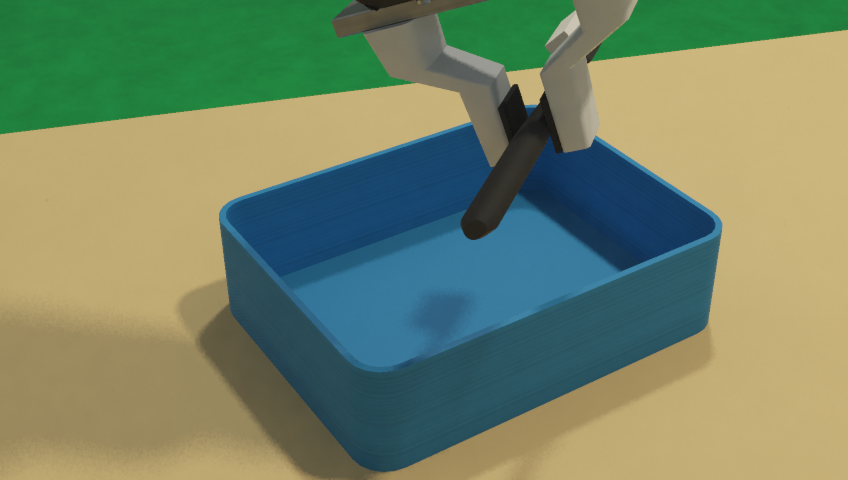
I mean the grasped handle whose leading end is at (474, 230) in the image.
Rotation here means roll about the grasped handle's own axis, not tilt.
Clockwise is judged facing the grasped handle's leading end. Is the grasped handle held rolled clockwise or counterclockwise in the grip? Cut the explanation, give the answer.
Counterclockwise
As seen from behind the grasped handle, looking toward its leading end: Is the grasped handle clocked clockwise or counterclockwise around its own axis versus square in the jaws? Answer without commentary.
Clockwise
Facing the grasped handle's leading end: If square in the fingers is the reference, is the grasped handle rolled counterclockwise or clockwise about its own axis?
Counterclockwise
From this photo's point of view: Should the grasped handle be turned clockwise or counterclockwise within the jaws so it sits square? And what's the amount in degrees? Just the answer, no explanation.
25.3° clockwise
